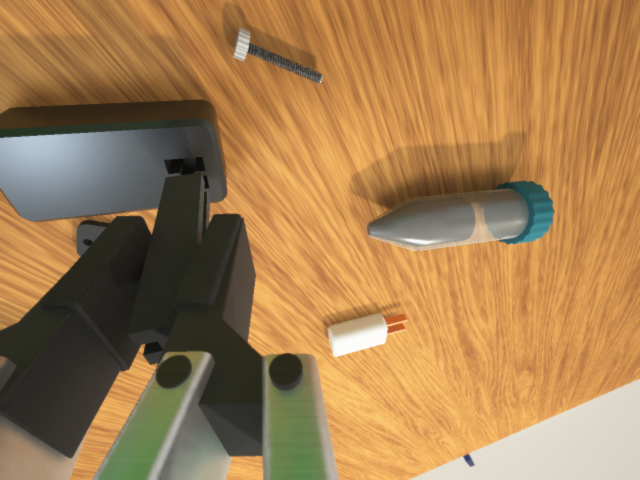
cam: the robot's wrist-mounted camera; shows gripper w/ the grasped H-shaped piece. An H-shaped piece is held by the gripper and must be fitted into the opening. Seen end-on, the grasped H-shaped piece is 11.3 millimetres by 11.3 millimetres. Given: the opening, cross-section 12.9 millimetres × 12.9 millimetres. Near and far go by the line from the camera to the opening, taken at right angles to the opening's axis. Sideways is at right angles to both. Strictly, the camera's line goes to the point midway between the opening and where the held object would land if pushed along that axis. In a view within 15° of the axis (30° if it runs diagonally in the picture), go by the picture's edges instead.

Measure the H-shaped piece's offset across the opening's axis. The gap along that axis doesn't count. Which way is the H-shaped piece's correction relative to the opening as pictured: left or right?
Left
